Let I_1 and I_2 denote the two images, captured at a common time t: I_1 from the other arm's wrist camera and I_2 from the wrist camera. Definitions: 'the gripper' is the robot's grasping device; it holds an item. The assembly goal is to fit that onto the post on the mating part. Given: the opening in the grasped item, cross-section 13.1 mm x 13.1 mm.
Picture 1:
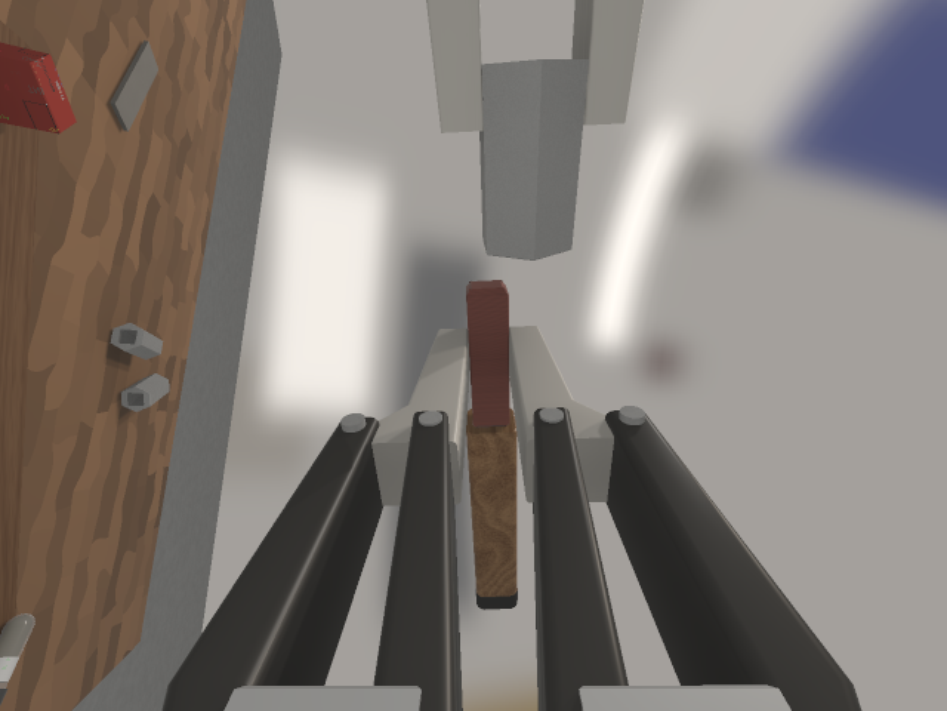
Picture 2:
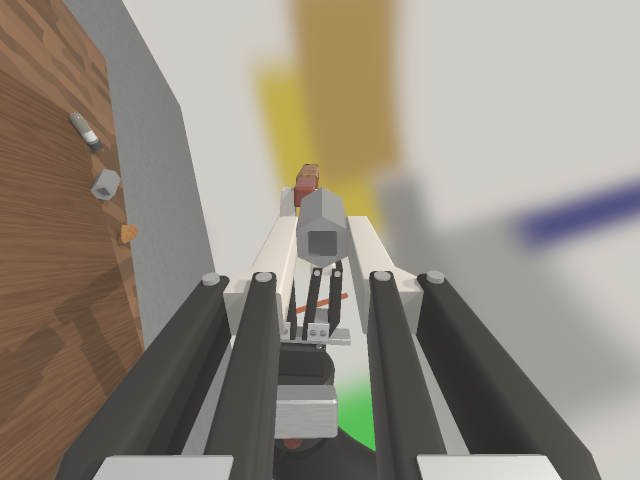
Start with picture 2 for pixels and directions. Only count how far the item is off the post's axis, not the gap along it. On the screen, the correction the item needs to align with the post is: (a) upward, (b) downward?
(a) upward
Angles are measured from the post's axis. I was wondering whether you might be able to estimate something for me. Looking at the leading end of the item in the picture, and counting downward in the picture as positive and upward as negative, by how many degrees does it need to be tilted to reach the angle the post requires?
+8°
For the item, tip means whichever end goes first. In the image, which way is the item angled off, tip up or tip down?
Tip up
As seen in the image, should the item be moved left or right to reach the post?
Left
